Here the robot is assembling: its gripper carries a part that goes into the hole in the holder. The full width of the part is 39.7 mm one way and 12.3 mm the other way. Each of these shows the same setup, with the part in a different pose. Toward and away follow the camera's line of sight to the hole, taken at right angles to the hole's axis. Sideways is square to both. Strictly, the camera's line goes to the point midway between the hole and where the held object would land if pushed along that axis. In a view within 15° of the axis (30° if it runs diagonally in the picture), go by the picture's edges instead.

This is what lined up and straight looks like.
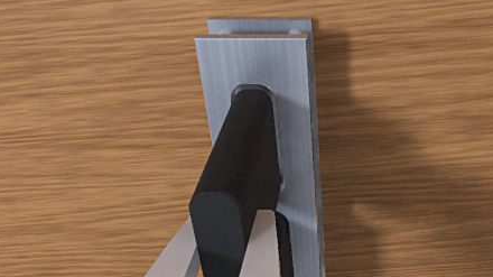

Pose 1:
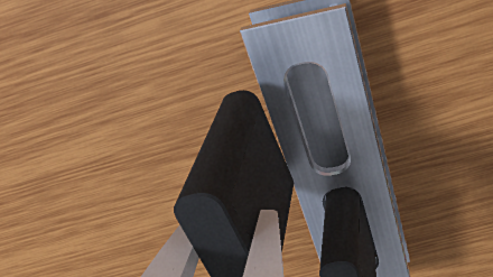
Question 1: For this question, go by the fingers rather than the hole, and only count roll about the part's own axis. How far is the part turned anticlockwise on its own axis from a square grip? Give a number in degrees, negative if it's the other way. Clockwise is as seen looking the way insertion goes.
+16
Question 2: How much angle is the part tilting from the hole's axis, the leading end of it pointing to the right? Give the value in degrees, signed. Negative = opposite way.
0
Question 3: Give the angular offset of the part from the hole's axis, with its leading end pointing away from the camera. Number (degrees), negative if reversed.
0

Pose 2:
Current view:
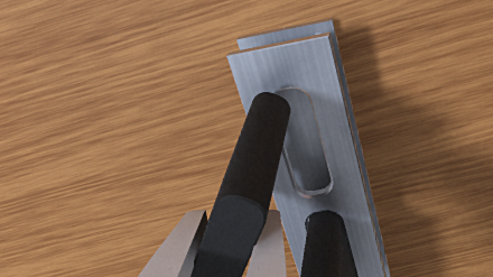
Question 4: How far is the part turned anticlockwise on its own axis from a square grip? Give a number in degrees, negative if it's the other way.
-25
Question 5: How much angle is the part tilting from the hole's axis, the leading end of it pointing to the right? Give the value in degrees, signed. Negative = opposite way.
-1
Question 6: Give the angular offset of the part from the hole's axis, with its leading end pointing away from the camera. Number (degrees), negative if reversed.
-3

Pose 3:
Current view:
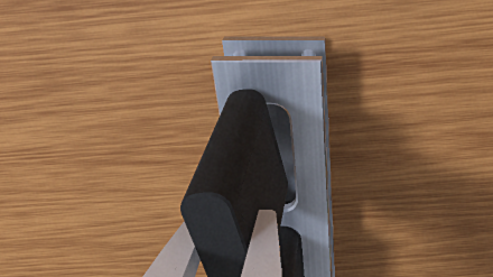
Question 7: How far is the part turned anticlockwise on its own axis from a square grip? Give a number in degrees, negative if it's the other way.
+9
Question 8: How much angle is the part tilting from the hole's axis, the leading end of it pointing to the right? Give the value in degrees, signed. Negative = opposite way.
0
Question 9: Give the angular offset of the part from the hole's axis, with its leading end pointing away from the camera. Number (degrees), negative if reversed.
0

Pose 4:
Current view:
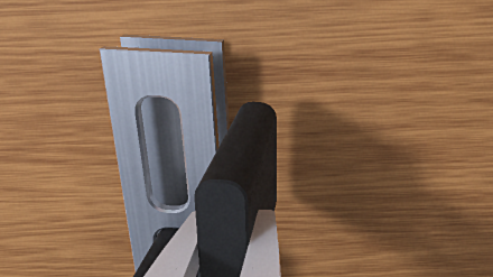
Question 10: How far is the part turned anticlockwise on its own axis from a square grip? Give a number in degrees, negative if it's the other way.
-4
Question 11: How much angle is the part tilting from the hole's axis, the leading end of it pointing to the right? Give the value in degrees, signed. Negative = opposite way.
0
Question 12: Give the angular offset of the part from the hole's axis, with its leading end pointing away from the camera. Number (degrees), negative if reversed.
0

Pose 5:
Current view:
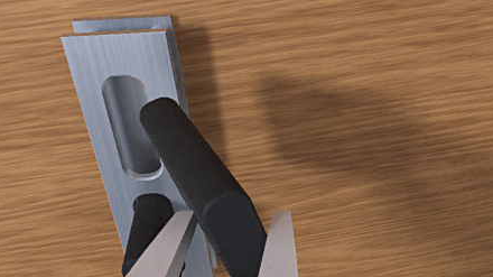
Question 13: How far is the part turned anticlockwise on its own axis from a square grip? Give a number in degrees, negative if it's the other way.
+13
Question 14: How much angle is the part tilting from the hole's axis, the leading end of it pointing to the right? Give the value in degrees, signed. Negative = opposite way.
-19

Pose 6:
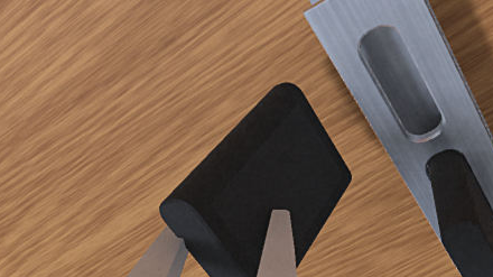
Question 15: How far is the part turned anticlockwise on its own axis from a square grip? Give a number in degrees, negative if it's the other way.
+30
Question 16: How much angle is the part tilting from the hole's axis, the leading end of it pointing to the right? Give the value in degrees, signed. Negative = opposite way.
+21
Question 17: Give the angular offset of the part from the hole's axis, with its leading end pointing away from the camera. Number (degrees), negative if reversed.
-7

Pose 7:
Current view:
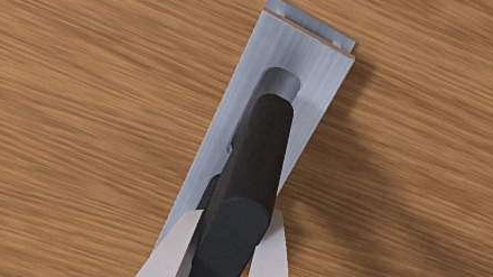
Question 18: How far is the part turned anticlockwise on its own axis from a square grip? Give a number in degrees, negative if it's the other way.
-30
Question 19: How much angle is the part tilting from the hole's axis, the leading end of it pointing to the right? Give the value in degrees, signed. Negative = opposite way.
0
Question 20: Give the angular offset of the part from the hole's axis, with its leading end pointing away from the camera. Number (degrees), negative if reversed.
0
